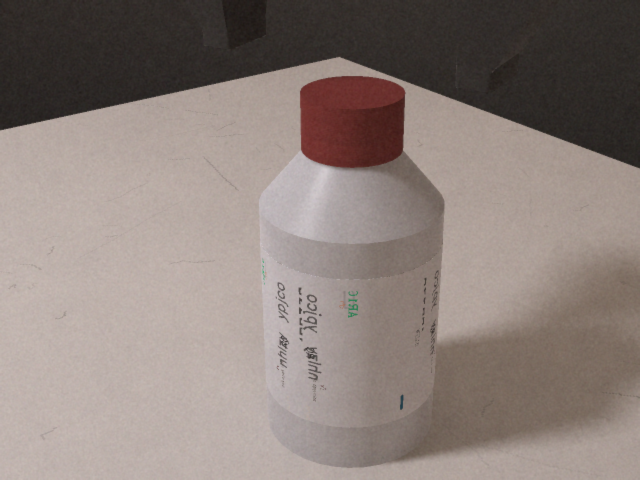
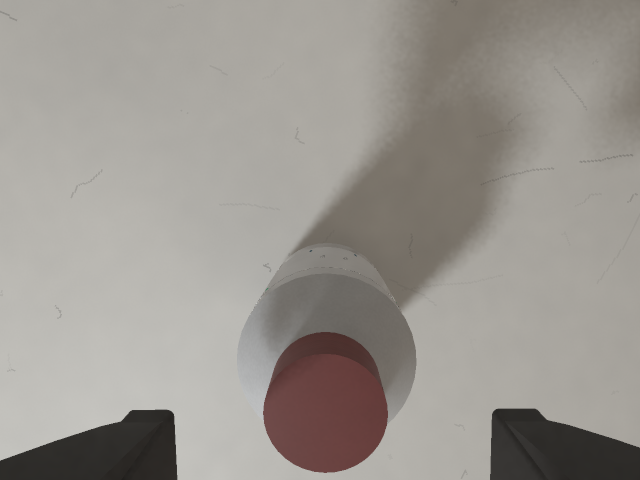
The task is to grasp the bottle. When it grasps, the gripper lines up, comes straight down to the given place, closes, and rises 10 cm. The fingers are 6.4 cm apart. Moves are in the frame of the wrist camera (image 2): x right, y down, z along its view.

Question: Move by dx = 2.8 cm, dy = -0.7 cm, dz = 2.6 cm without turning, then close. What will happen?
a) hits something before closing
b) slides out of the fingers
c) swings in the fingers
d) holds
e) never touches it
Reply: a

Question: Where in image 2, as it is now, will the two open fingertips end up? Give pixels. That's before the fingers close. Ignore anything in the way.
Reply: (312, 379) and (561, 378)

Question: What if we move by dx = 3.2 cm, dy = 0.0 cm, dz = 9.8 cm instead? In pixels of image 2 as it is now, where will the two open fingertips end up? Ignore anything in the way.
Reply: (327, 345) and (483, 344)
